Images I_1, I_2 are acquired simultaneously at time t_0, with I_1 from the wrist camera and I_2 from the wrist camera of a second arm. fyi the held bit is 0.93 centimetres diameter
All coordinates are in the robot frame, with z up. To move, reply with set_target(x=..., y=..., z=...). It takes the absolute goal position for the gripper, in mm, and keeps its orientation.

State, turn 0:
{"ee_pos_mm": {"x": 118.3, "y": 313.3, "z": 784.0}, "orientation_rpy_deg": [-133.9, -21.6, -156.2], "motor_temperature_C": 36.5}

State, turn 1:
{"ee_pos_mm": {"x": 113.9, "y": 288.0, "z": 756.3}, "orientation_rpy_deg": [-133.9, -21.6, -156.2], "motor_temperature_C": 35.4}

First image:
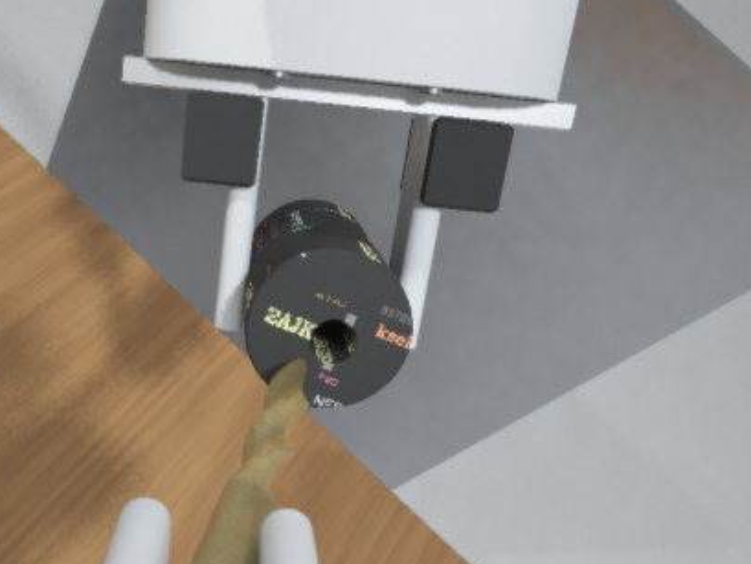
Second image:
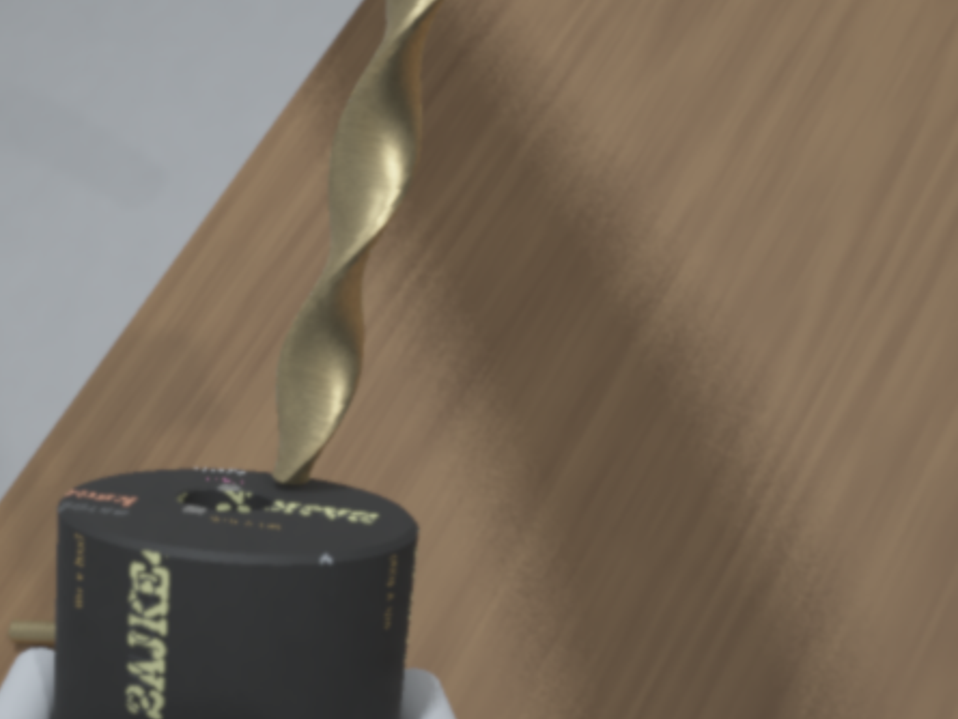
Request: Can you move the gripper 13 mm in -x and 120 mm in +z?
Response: set_target(x=100.9, y=288.0, z=876.3)
